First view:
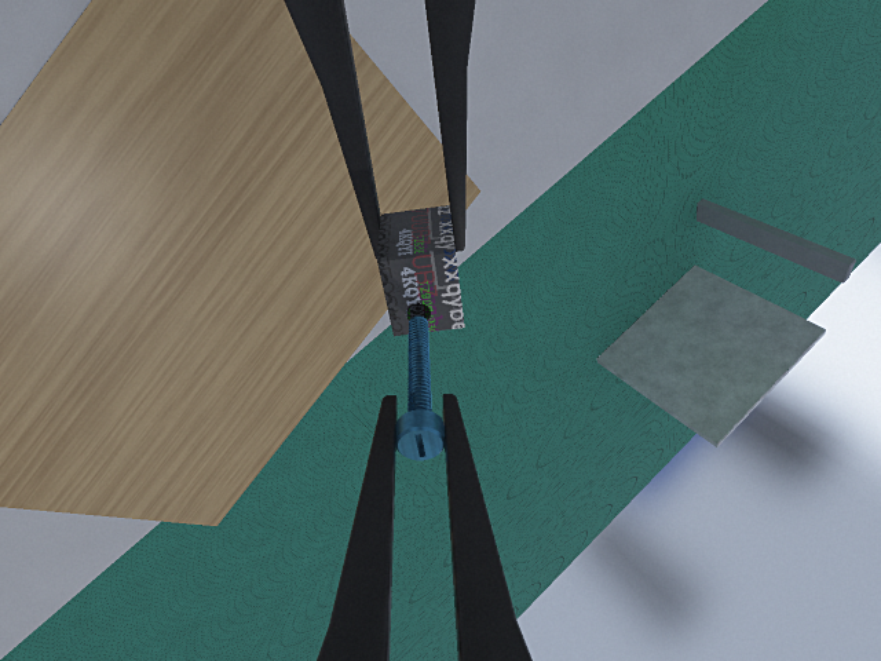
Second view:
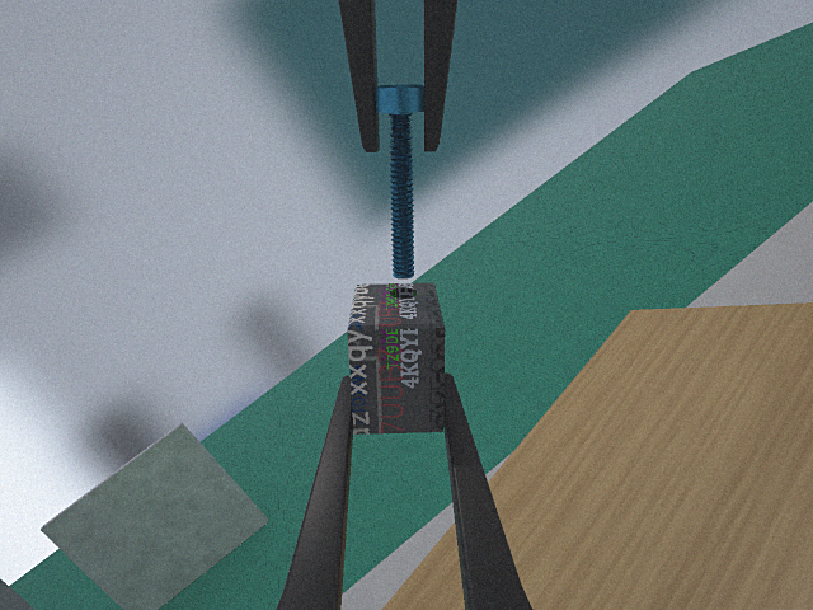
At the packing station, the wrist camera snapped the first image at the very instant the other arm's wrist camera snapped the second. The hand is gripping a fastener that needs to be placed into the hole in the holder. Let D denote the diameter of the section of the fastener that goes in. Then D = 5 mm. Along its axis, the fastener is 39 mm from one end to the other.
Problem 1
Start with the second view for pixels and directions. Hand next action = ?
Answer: It's lined up and straight, so guide it straight in.
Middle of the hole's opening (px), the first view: x=418, y=313
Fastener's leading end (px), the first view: x=418, y=323
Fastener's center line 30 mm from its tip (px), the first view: x=419, y=412
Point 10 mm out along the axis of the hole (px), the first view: x=418, y=338
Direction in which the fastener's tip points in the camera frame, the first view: [-0.03, -0.59, 0.81]
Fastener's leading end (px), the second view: x=403, y=275
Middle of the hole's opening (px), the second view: x=403, y=293
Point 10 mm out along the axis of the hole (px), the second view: x=402, y=249
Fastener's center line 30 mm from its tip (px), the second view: x=400, y=132
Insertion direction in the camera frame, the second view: [0.02, 0.93, 0.37]
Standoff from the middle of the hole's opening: 4.1 mm
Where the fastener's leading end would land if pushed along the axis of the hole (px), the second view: x=403, y=292
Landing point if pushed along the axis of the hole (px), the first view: x=418, y=313
